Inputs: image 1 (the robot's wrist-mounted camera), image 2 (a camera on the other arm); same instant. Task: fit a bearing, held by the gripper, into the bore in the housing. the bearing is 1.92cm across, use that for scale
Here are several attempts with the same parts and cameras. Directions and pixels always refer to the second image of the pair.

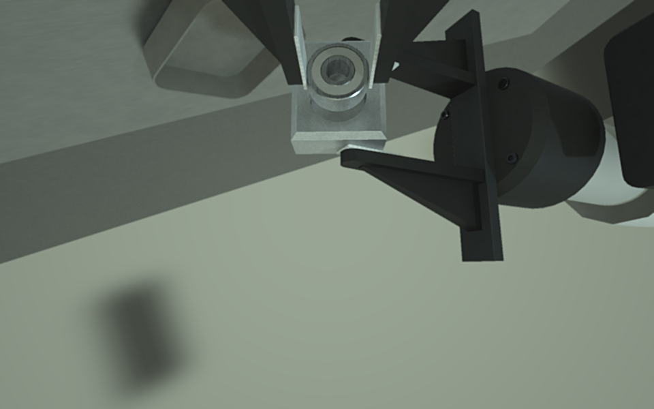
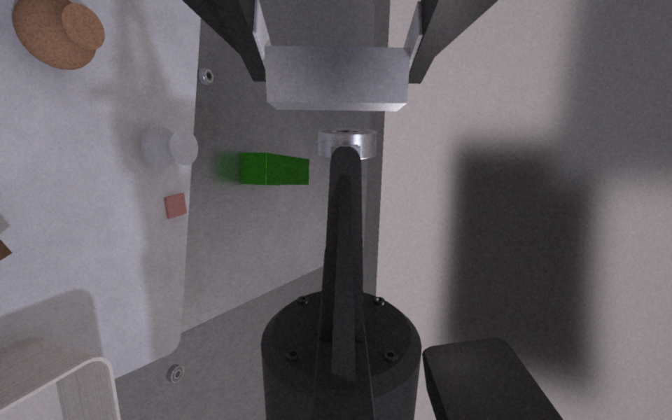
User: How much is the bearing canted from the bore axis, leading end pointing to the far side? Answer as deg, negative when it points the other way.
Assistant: 0
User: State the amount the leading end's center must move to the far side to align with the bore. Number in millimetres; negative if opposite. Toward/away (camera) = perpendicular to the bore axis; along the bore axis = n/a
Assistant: 0
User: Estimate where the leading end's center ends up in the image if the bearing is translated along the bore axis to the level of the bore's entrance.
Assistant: (347, 108)
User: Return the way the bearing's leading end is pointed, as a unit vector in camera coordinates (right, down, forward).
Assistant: [0.01, -0.95, -0.32]
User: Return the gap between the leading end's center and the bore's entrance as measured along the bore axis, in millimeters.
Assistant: 7 mm

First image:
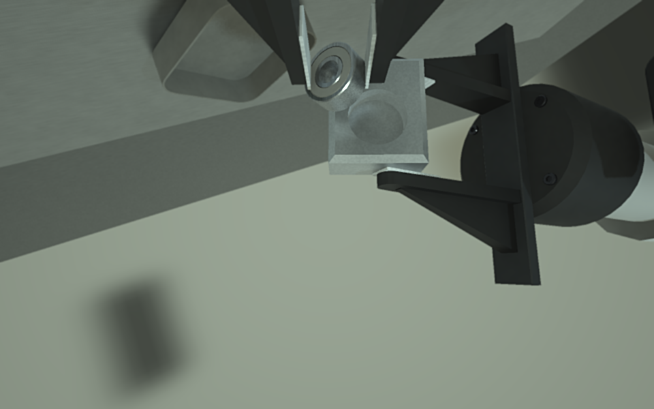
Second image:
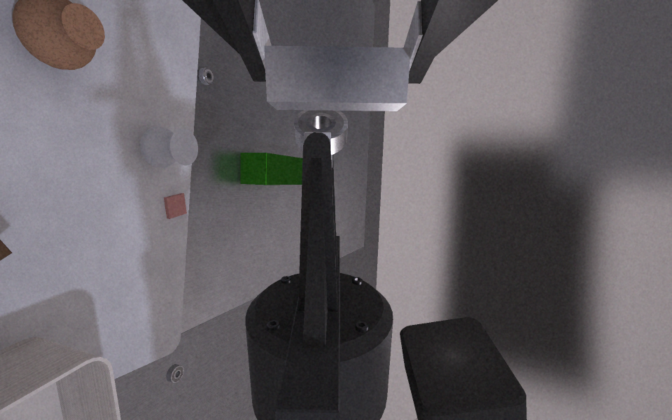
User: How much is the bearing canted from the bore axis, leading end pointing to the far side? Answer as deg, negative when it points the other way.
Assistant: -33
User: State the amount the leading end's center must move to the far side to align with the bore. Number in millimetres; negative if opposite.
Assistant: -12
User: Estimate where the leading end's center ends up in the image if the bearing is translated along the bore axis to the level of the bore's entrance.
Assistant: (321, 106)
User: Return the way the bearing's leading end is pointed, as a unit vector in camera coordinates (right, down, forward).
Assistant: [0.02, -0.61, -0.79]
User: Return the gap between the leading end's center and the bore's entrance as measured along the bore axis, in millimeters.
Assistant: 5 mm

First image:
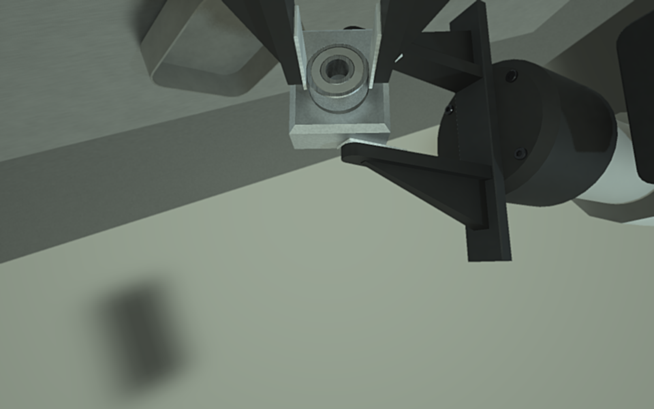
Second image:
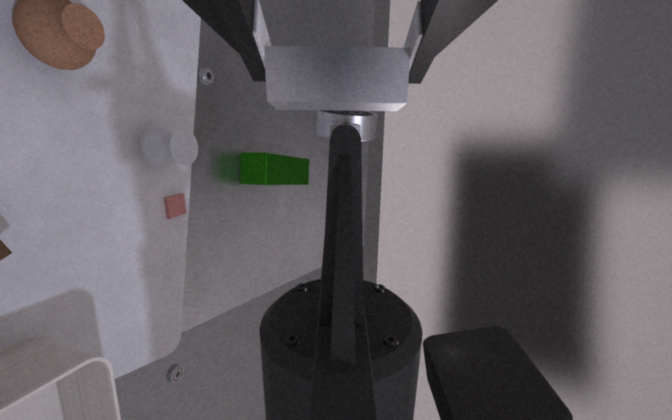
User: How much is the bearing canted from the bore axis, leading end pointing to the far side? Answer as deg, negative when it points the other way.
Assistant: -3
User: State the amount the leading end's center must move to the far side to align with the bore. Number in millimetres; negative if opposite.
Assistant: 0
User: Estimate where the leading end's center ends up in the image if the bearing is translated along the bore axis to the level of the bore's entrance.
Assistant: (347, 108)
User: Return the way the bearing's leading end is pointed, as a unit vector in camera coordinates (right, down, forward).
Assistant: [0.08, -0.92, -0.38]
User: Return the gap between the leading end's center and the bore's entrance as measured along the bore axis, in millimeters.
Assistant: 1 mm

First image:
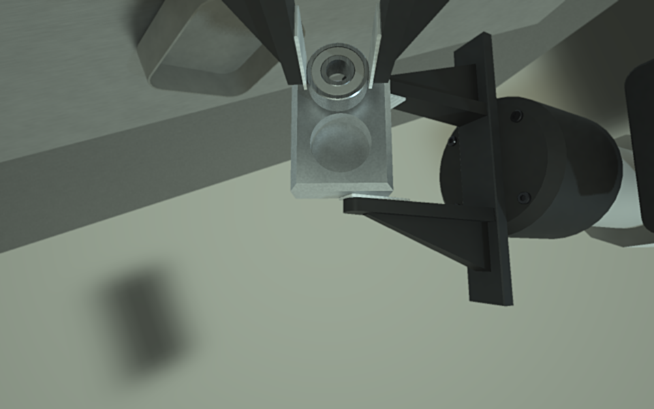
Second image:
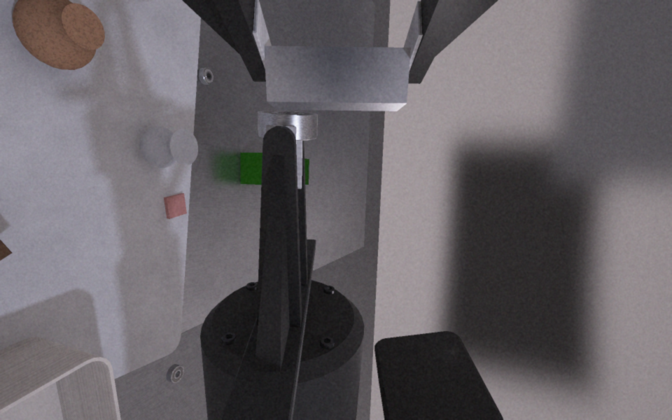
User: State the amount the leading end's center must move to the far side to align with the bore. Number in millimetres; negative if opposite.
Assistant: -2
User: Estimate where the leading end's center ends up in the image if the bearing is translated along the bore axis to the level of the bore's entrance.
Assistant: (288, 107)
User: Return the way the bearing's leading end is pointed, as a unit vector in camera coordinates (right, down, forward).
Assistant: [0.05, -0.95, -0.32]
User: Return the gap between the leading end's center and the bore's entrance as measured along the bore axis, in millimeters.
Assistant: 2 mm

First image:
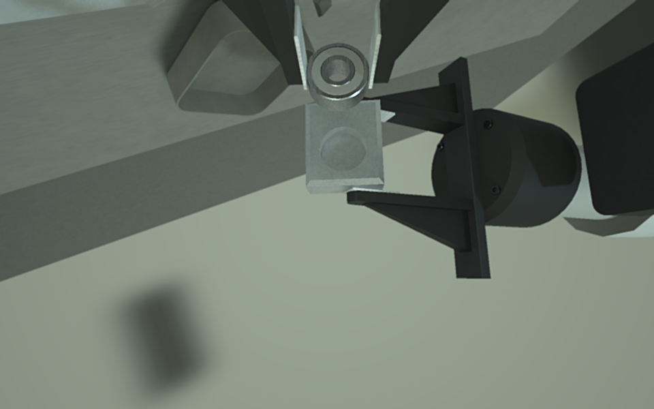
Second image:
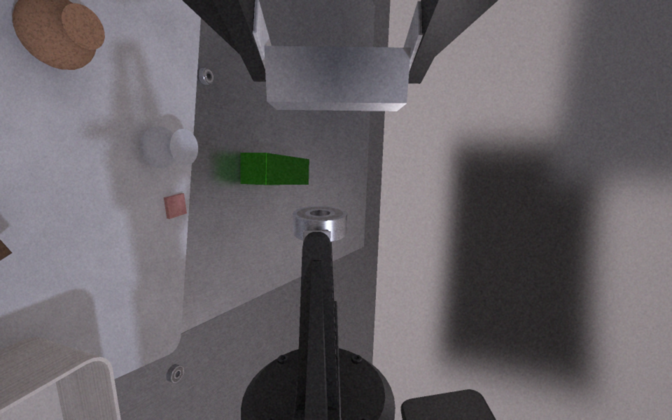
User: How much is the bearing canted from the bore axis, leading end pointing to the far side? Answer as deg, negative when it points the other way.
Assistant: 3
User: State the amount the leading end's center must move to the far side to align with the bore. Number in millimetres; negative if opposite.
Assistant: 0
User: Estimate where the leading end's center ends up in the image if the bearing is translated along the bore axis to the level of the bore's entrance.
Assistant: (319, 107)
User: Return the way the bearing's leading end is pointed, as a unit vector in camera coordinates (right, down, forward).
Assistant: [0.01, -0.96, -0.28]
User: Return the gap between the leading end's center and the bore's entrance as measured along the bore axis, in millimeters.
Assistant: 36 mm
